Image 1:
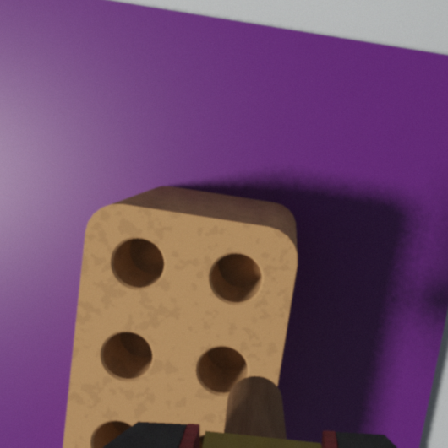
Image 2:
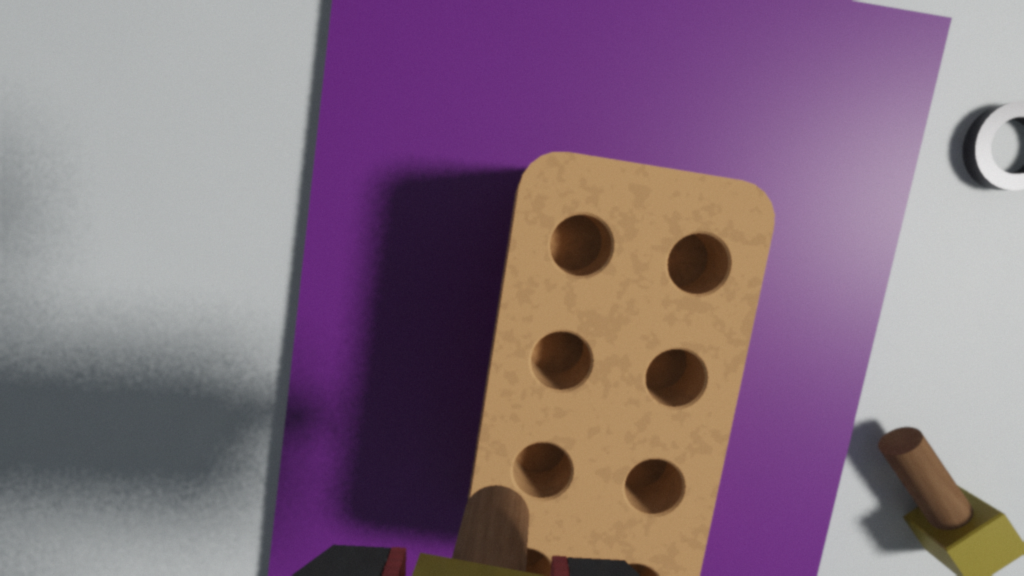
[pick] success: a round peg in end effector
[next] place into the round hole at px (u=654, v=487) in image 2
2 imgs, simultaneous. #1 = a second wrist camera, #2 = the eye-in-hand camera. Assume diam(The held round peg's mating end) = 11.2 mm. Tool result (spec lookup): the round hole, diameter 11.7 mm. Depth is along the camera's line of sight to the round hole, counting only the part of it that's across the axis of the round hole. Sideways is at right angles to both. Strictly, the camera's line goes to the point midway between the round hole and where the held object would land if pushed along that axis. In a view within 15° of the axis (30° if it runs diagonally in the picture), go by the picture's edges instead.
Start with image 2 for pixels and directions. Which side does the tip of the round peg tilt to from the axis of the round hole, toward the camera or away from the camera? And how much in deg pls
0°

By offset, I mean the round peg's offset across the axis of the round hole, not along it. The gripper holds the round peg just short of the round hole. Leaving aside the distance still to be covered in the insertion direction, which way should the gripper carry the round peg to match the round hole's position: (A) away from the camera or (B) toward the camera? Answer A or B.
A

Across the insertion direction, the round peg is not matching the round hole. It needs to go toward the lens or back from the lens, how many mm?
Back from the lens, 10.4 mm.

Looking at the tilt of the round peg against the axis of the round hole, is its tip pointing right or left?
right

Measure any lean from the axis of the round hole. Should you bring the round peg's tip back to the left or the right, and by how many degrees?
The left, 4°

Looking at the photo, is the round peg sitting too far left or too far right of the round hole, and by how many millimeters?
Too far left, 29.4 mm

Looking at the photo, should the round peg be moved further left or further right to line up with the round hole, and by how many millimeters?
Further right, 29.4 mm
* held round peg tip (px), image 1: [254, 402]
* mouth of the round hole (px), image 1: [127, 356]
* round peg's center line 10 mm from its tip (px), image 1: [254, 429]
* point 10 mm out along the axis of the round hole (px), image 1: [111, 376]
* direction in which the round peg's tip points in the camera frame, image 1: [-0.07, -0.11, 0.99]
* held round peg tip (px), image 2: [497, 515]
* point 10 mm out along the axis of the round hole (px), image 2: [667, 513]
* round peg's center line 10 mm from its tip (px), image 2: [491, 549]
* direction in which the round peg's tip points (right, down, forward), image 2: [0.07, -0.15, 0.99]
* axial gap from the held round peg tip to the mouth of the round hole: 15.5 mm
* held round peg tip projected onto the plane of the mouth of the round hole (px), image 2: [498, 475]
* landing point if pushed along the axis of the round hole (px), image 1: [259, 367]

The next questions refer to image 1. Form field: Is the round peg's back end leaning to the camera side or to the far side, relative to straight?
The back end leans 3° to the camera side.

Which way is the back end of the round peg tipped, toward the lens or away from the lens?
Toward the lens
